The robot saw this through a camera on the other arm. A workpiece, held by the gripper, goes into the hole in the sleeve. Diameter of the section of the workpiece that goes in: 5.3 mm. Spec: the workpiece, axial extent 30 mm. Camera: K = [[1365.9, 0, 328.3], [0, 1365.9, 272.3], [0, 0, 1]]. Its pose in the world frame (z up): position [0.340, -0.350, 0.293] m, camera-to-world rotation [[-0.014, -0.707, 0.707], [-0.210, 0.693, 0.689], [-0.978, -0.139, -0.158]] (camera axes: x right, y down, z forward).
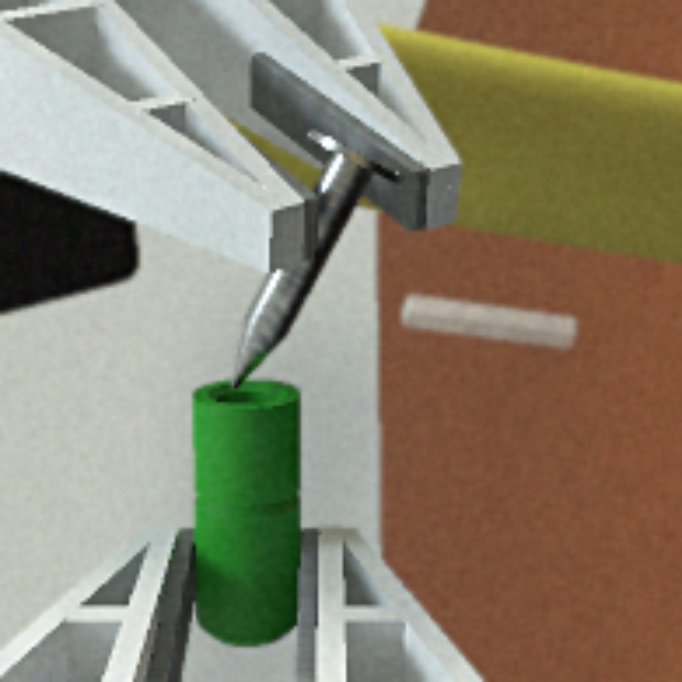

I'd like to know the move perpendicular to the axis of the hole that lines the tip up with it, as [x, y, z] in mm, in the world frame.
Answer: [-1.2, -1.1, -1.3]

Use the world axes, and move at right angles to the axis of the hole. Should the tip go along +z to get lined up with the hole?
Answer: No

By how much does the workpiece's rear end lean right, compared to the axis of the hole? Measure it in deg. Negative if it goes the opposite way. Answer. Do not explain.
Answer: 28

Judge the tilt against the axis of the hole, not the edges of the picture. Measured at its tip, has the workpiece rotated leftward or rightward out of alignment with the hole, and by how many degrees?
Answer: Leftward, 28°

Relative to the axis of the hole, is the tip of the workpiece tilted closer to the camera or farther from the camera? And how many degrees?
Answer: 3 degrees closer

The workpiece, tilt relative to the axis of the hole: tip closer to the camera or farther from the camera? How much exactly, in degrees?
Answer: 3 degrees closer

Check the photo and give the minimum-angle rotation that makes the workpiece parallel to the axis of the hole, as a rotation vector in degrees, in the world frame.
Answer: [-23, -16, -1]

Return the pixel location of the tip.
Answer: [233, 386]

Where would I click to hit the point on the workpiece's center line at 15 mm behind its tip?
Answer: [295, 271]

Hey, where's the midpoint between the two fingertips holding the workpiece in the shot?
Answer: [367, 216]

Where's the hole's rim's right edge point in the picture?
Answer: [279, 392]

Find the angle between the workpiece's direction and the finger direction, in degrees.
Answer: 85

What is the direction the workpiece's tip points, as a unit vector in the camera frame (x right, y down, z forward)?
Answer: [-0.47, 0.88, 0.10]

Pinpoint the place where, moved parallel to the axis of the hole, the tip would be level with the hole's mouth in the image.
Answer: [233, 389]

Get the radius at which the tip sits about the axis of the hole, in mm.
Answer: 2.1
